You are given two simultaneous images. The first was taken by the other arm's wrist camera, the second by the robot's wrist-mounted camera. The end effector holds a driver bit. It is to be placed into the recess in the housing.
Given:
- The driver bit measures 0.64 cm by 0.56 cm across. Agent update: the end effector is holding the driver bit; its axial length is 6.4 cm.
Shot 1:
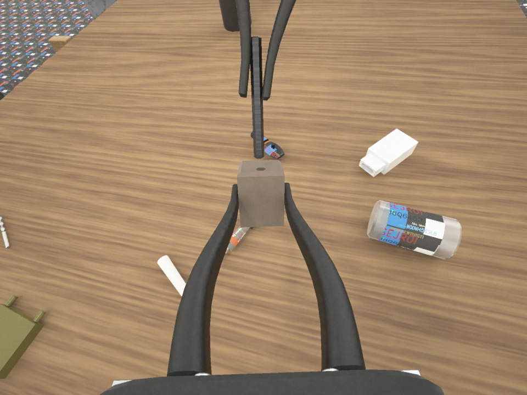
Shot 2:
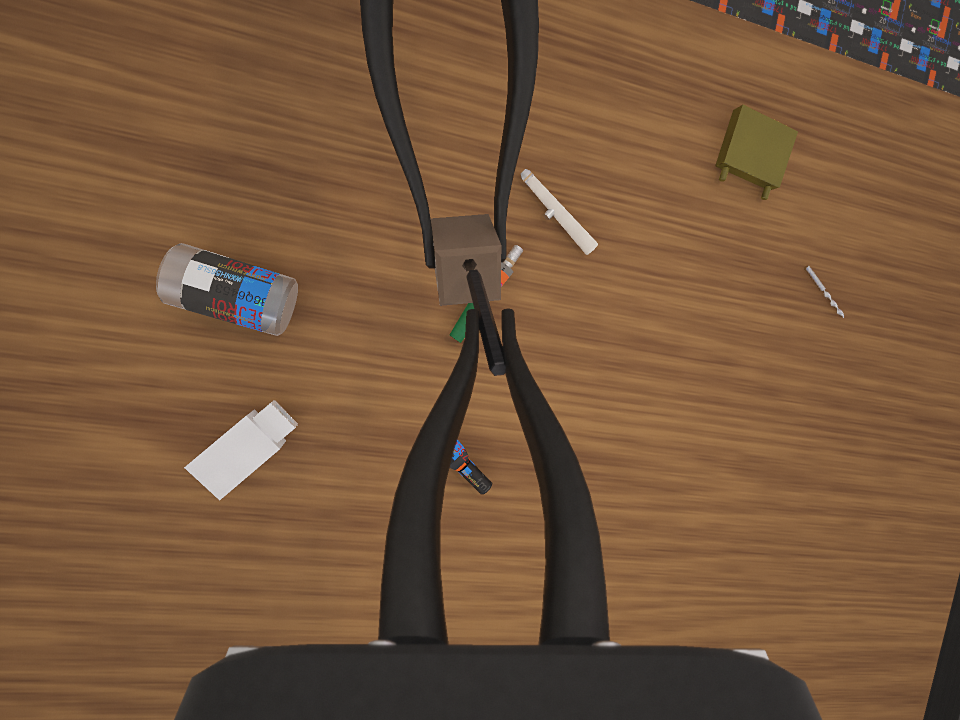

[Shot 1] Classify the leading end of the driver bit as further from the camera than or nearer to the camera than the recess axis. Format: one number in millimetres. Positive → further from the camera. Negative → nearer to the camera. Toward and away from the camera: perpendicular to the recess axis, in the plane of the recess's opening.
1.2
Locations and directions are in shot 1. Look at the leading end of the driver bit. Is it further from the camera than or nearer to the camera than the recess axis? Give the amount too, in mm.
further, 1.2 mm
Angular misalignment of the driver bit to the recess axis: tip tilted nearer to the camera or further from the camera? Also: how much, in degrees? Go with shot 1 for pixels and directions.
0°
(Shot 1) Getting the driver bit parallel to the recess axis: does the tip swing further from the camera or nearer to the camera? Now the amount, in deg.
0°
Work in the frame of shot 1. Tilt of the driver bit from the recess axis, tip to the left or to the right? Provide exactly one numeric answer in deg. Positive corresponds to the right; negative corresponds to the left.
0
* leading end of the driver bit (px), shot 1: [259, 157]
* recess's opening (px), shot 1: [260, 169]
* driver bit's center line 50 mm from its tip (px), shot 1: [256, 67]
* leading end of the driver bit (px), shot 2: [473, 275]
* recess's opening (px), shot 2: [469, 265]
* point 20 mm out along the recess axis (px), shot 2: [475, 287]
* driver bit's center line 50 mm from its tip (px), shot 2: [492, 343]
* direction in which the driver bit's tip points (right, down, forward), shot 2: [-0.14, -0.62, 0.77]
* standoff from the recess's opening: 7.3 mm
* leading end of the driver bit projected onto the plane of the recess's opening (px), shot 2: [471, 267]
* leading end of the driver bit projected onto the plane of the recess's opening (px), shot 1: [259, 168]
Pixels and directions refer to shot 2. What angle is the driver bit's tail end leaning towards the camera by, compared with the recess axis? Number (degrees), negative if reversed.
0
